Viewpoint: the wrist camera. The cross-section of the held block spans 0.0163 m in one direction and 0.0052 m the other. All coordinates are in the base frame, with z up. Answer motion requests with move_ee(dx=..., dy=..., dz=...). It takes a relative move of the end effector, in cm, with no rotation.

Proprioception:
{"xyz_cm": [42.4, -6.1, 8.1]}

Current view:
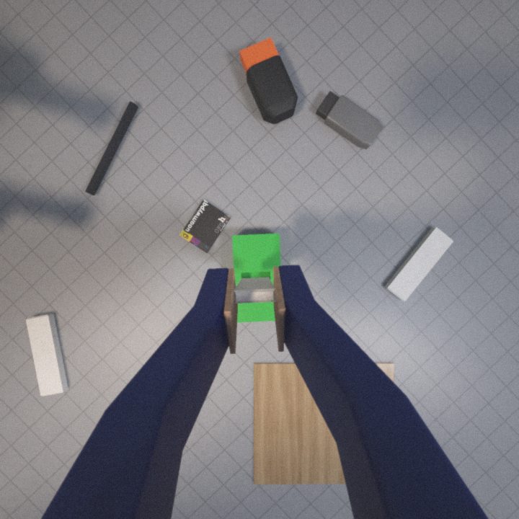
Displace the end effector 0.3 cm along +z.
move_ee(dx=0.0, dy=0.0, dz=0.3)
